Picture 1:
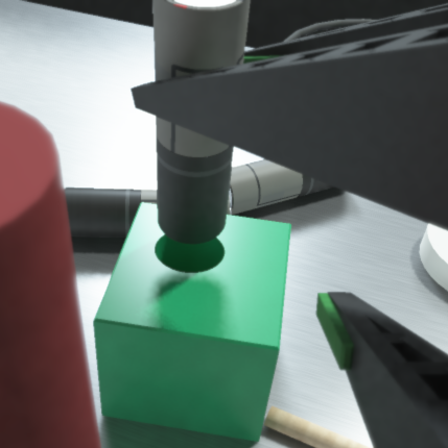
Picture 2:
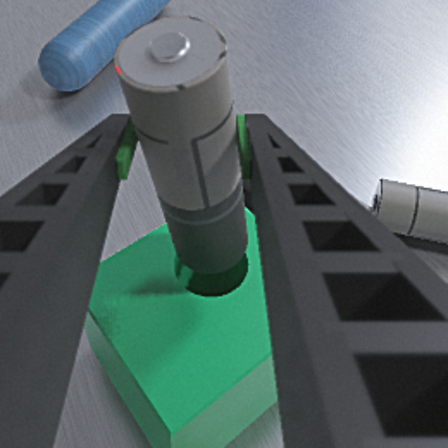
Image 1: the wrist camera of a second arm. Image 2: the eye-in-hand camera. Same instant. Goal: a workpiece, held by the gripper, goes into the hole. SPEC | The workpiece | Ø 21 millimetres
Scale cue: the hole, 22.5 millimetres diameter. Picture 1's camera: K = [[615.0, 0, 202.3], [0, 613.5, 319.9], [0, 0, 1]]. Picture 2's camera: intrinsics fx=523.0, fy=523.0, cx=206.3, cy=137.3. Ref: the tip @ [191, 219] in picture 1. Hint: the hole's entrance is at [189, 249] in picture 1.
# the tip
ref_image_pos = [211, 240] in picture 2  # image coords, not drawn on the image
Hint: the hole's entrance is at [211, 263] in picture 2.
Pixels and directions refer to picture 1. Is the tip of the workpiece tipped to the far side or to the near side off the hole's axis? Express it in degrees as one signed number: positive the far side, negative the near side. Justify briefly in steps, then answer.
Tip at [191, 219]
50 mm back along its center line: [198, 69]
If it were straight, that would be at [201, 54]
The difference has a component of 13.1 px to the near side
At about 1.71 px/mm, that's 13.1 / 1.71 = 7.7 mm
Its rear end leans asin(7.7 / 50) = 9° that way, so its tip points to the far side
Final answer: 9
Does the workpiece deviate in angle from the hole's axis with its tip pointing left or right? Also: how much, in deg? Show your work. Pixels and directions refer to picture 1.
Tip at [191, 219]
50 mm back along its center line: [198, 69]
If it were straight, that would be at [201, 54]
The difference has a component of 2.0 px left
At about 4.13 px/mm, that's 2.0 / 4.13 = 0.5 mm
Its rear end leans asin(0.5 / 50) = 1° that way, so its tip points right
Final answer: Right, 1°
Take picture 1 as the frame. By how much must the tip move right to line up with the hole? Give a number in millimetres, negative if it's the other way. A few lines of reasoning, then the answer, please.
Tip at [191, 219], hole at [189, 249]
Gap along the axis ≈ 11.8 mm
Pushed straight in, it lands at [189, 249]
Its miss has a component of 0.1 px right
Scale that way ≈ 3.15 px/mm
Offset = 0.1 / 3.15 = 0.0 mm
Final answer: 0.0
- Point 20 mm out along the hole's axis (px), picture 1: [192, 196]
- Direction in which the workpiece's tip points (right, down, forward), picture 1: [-0.05, 0.58, 0.81]
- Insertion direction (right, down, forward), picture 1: [-0.06, 0.70, 0.71]
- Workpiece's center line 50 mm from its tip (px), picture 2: [185, 122]
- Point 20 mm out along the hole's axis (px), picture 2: [211, 222]
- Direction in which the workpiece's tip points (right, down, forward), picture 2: [0.11, 0.64, 0.76]
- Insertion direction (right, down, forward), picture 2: [0.00, 0.72, 0.69]
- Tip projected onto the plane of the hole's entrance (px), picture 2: [211, 263]
